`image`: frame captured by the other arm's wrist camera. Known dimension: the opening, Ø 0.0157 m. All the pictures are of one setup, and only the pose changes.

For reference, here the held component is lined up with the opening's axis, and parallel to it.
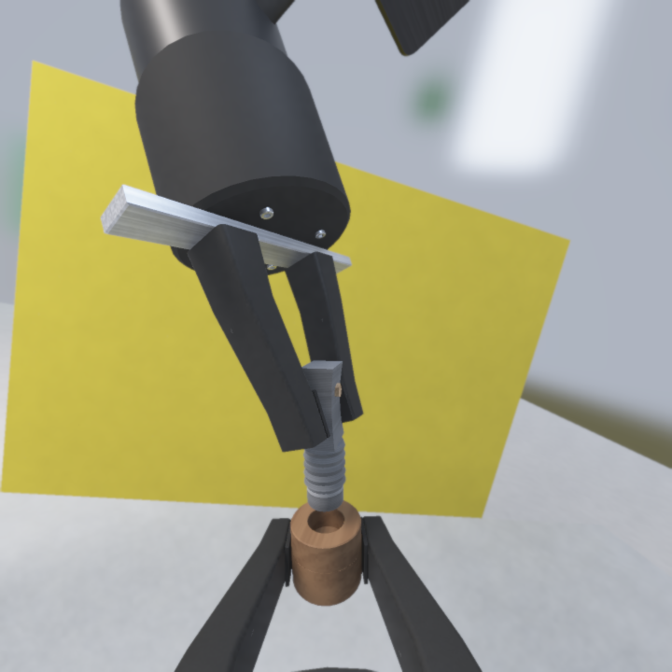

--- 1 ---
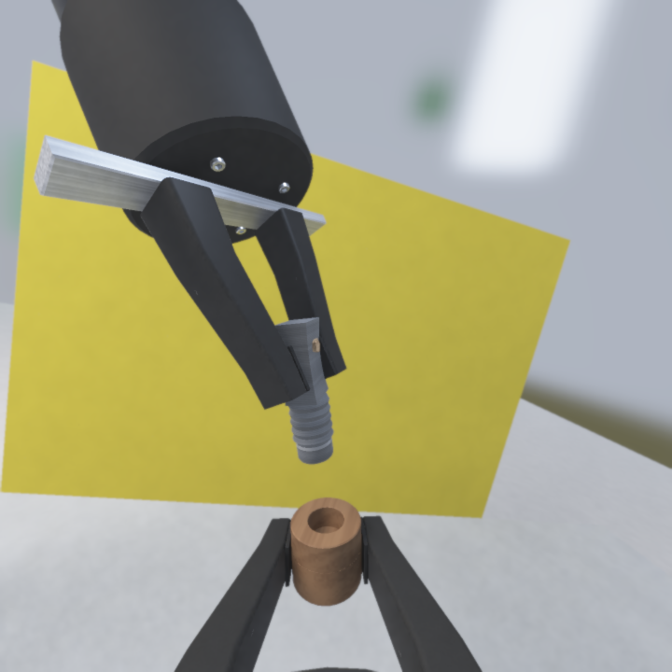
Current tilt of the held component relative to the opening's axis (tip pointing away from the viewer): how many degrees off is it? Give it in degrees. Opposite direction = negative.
4
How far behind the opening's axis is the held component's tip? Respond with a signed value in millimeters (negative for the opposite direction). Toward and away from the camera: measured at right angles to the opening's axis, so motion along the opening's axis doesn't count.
4
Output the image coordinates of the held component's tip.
[316, 454]
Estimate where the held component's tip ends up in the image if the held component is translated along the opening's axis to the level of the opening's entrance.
[317, 513]

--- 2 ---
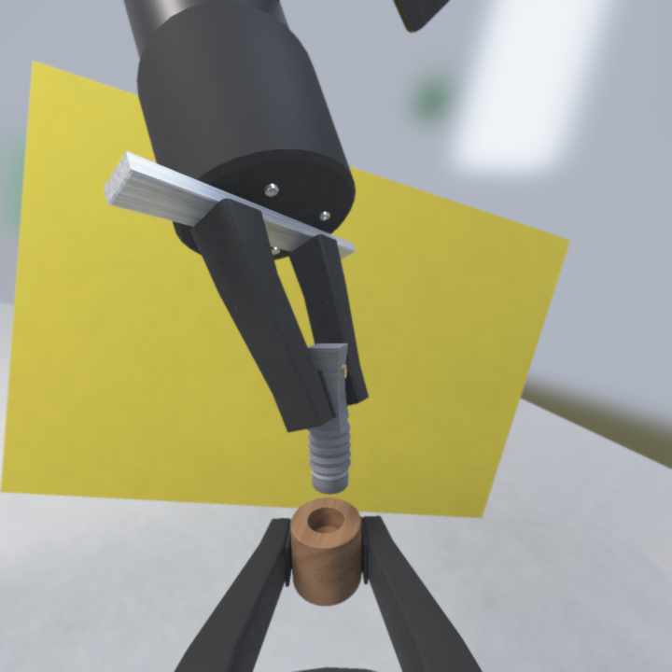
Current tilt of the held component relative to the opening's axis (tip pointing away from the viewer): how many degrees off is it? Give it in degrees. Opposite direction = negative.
0
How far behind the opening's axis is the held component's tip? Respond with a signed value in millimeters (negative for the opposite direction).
-1
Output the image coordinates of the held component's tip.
[330, 483]
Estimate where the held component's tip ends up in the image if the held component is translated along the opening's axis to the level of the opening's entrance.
[331, 520]

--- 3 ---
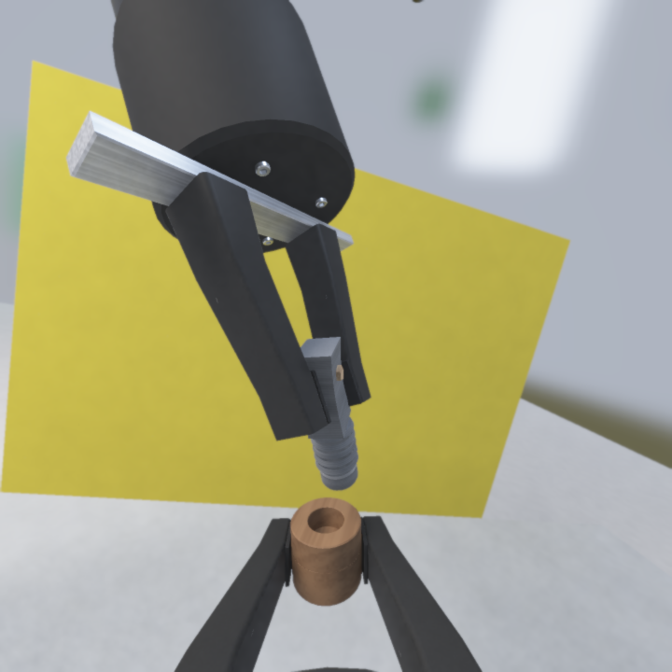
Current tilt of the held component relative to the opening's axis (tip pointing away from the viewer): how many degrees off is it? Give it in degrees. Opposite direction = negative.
14
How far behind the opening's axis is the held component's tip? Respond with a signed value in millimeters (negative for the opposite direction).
-2
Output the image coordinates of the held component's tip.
[339, 476]
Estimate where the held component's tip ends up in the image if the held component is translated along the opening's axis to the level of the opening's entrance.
[340, 521]
